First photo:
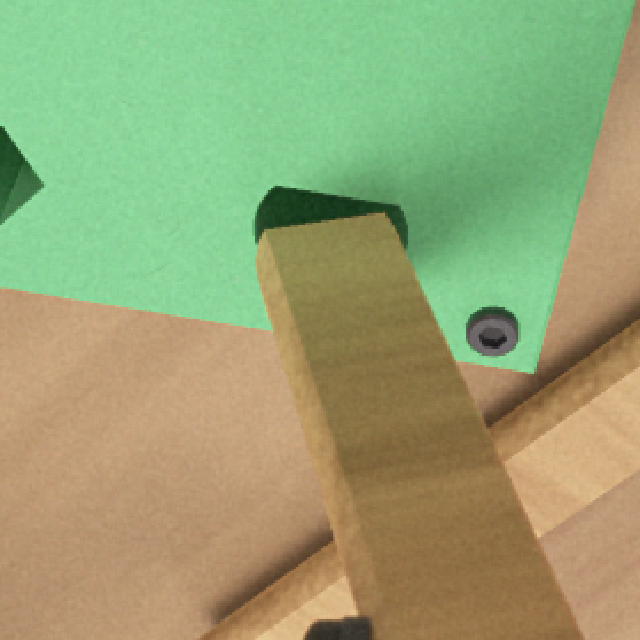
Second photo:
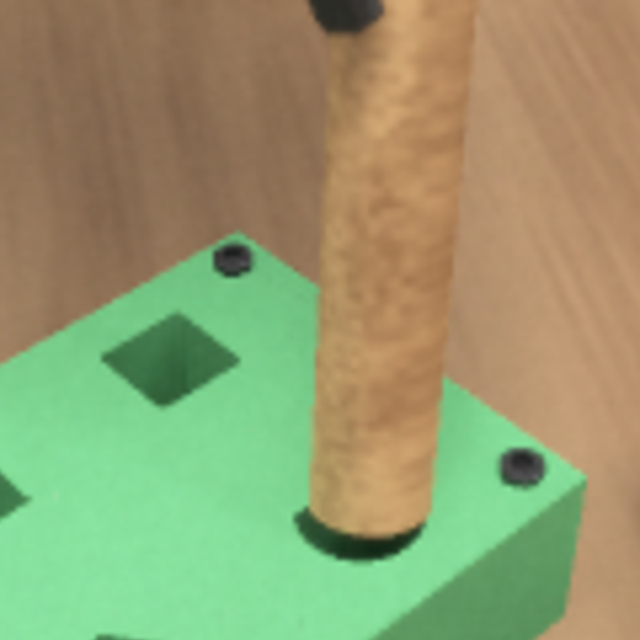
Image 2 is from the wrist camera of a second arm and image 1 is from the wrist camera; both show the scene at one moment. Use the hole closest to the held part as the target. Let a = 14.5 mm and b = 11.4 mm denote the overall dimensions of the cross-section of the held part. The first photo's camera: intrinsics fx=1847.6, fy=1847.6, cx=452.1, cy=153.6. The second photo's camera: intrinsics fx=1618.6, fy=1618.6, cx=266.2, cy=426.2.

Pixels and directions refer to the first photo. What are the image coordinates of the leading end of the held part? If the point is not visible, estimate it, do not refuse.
[326, 256]
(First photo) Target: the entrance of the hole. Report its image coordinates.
[330, 233]
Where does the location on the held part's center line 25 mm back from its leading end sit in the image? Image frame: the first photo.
[377, 388]
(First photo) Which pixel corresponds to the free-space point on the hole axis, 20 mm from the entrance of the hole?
[312, 361]
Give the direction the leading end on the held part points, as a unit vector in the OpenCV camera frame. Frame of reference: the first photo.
[-0.23, -0.41, 0.88]
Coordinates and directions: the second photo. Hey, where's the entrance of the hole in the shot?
[359, 510]
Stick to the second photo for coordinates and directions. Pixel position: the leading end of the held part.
[367, 504]
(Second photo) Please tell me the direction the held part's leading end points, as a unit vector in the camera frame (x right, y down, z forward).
[-0.03, 0.88, 0.48]
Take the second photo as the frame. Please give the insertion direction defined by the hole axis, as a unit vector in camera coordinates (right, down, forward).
[0.03, 0.70, 0.71]
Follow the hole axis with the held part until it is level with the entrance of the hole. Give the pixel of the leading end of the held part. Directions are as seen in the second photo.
[367, 516]
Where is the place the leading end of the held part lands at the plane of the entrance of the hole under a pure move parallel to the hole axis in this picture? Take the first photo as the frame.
[328, 243]
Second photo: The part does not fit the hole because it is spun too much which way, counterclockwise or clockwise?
counterclockwise
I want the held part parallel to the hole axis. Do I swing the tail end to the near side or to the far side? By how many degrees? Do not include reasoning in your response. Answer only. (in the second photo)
Near side, 17°
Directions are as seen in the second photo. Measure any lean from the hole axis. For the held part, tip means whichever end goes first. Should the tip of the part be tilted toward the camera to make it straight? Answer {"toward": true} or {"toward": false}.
{"toward": false}
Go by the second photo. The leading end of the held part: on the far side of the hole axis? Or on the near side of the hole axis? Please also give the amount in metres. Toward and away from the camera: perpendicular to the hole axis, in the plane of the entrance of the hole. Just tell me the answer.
Near side, 0.0009 m
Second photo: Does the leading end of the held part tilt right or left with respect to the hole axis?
Left
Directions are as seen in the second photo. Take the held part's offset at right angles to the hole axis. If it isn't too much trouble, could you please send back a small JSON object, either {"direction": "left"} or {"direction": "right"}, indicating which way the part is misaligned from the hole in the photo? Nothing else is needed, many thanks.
{"direction": "right"}
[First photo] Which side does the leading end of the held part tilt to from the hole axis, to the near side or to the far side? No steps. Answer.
Far side
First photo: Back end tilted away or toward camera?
toward
